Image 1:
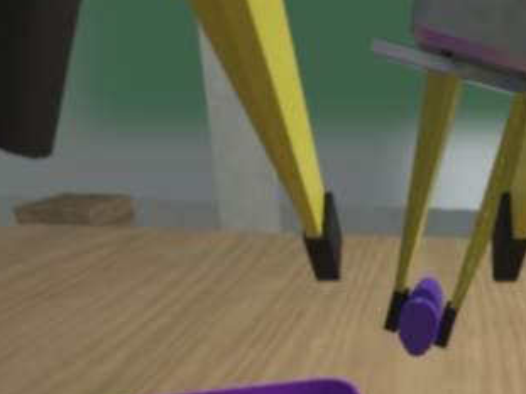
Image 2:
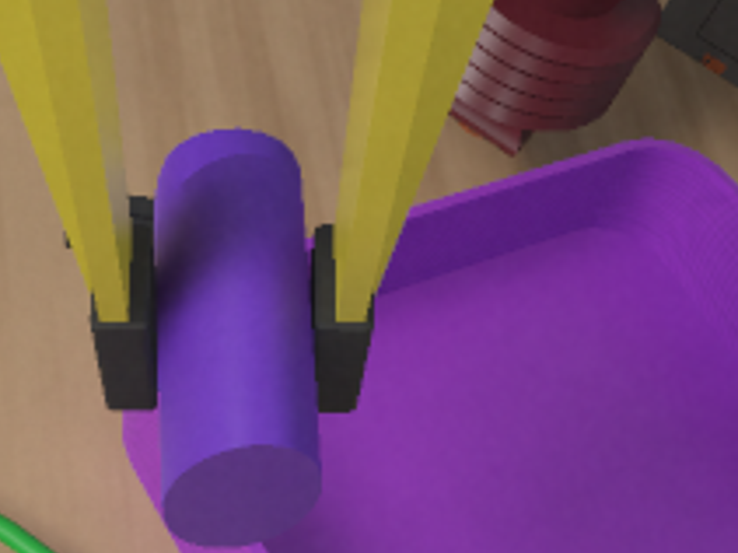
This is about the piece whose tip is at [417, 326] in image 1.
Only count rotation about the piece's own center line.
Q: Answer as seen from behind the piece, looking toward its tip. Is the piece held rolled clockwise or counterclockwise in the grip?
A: Clockwise
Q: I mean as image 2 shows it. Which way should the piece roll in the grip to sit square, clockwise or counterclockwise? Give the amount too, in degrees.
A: Counterclockwise, 9°
